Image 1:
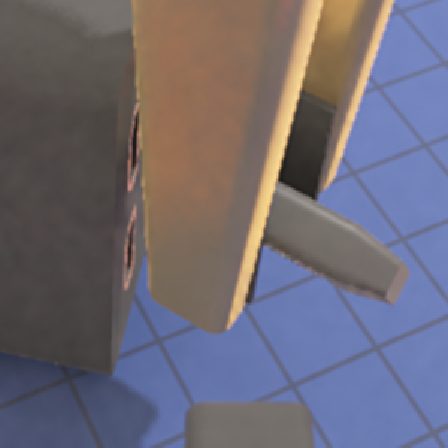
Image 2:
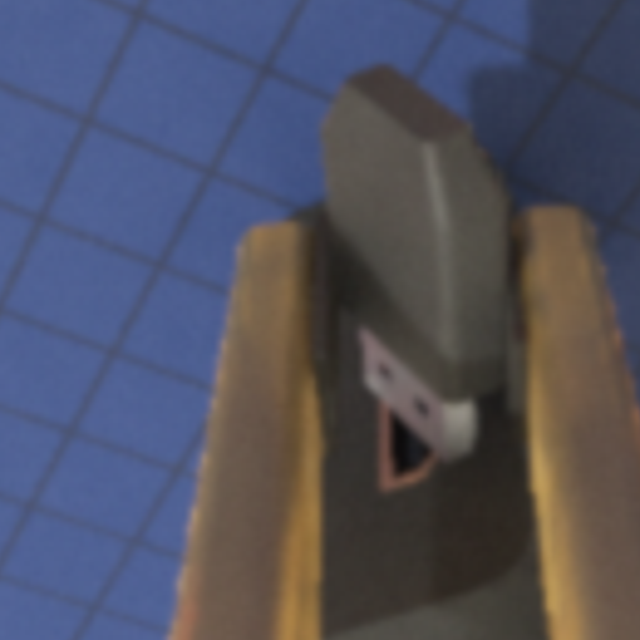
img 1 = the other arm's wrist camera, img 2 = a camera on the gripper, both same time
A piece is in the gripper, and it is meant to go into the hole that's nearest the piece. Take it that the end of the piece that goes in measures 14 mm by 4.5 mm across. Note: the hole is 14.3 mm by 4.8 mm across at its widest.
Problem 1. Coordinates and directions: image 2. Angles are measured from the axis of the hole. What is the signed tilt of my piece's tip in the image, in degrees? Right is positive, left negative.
-20°

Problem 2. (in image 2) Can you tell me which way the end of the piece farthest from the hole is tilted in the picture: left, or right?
Right

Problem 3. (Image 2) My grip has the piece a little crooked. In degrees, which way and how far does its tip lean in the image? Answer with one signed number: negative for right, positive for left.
20°

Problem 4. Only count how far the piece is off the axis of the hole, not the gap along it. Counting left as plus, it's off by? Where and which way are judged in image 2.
-1.7 mm

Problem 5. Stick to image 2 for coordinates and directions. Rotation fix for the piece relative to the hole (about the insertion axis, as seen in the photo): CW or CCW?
CW

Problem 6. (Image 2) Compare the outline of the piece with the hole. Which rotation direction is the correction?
Clockwise

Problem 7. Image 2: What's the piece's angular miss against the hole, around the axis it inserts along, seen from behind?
32 degrees counterclockwise

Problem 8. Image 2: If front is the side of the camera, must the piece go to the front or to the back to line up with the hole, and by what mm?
To the back, 4.2 mm.

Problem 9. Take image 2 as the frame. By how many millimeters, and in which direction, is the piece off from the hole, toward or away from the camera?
4.2 mm toward the camera

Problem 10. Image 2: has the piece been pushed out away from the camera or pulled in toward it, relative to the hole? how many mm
pulled in toward the camera, 4.2 mm
